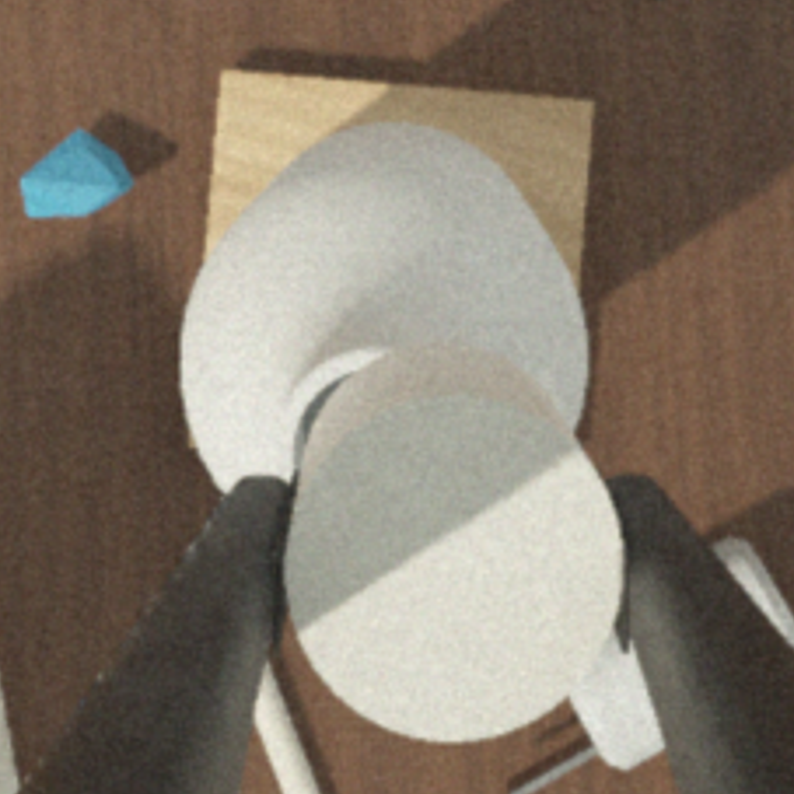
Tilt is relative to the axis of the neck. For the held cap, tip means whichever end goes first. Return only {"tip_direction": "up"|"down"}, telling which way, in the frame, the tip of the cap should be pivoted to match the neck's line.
{"tip_direction": "up"}

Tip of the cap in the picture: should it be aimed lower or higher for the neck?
higher

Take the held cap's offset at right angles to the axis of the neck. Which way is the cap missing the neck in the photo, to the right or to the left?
It's missing it to the right.
